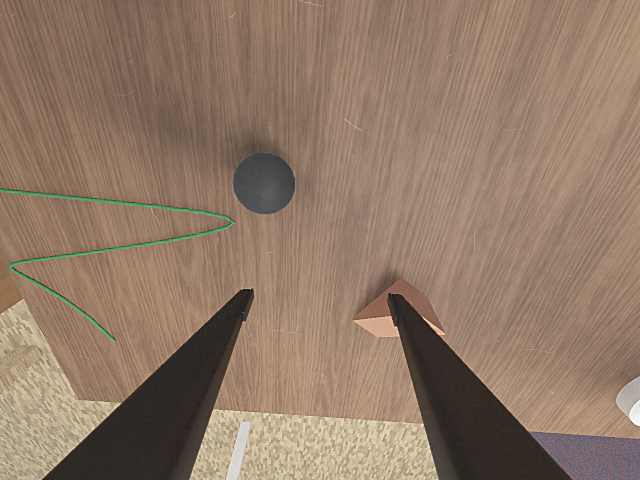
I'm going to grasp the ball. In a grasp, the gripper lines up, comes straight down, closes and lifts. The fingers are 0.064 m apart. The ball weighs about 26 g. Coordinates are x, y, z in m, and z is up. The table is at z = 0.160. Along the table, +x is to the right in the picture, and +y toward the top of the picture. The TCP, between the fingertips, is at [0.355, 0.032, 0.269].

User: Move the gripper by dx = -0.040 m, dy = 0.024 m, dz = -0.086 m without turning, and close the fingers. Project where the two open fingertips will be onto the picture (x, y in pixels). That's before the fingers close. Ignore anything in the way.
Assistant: [223, 189] and [312, 191]

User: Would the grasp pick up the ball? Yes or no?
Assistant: Yes
